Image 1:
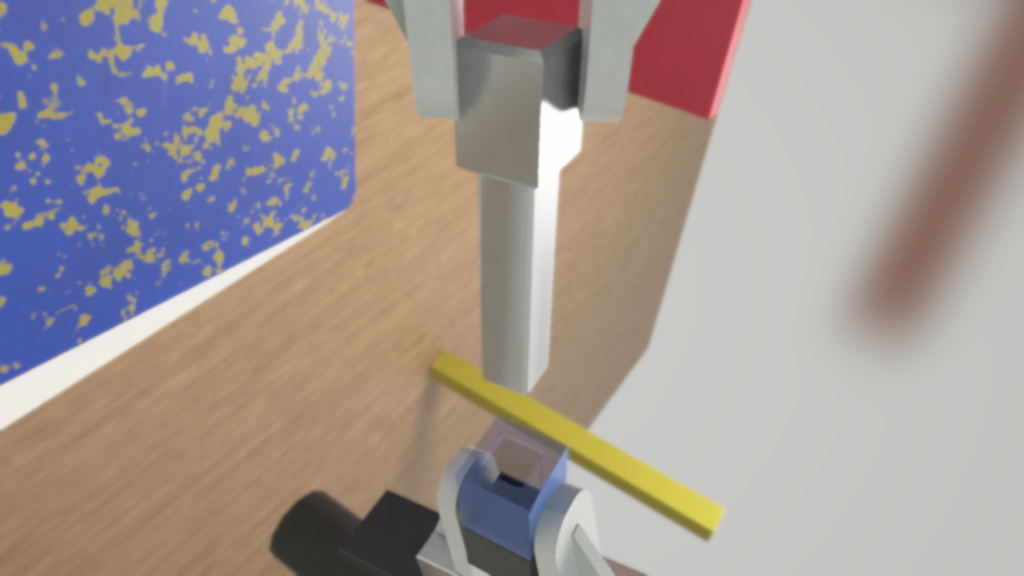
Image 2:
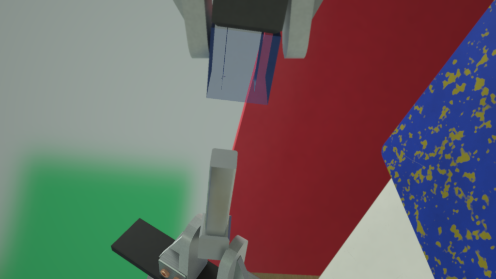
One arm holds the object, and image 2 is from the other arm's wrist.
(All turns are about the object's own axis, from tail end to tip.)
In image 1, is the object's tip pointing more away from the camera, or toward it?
away
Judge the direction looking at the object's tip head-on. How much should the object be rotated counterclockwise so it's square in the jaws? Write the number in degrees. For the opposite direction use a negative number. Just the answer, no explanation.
-28
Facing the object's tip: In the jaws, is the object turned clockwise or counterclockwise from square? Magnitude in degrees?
counterclockwise, 28 degrees
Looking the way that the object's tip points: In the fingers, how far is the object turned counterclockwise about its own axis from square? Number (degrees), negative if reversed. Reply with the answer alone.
-28
